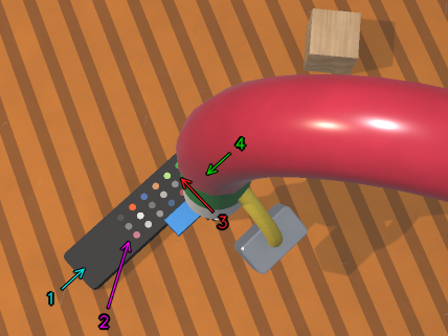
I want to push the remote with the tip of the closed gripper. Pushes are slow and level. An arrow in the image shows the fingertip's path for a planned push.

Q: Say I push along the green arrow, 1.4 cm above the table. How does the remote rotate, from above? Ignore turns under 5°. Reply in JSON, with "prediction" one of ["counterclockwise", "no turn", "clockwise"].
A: {"prediction": "no turn"}
